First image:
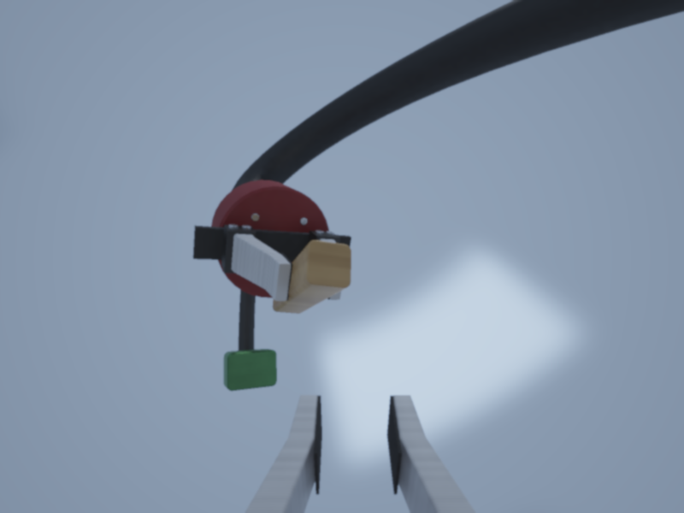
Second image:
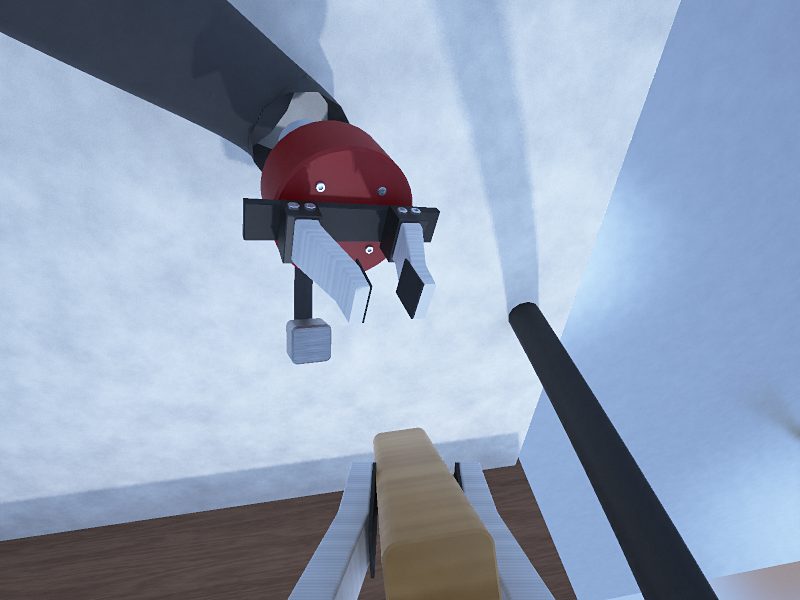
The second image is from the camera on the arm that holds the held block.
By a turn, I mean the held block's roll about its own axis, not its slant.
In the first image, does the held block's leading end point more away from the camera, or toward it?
toward

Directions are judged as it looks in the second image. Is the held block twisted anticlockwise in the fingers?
yes
